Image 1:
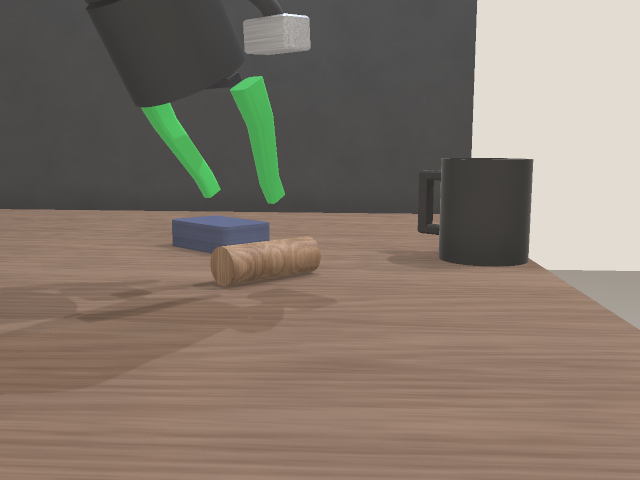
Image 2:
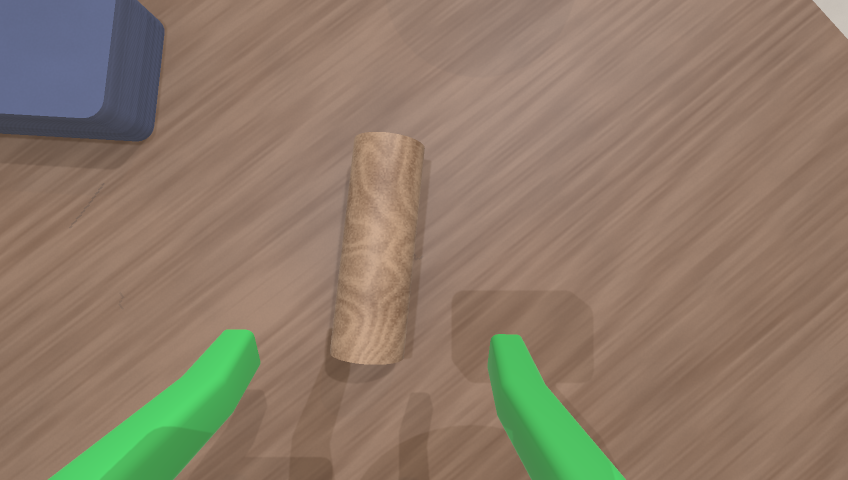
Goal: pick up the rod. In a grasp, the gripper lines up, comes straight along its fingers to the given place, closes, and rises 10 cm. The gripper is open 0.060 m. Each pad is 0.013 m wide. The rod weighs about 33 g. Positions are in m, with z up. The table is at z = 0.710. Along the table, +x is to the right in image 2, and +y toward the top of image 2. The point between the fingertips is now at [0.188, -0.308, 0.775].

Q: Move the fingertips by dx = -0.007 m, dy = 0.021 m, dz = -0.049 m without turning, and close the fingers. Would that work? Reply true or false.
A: true
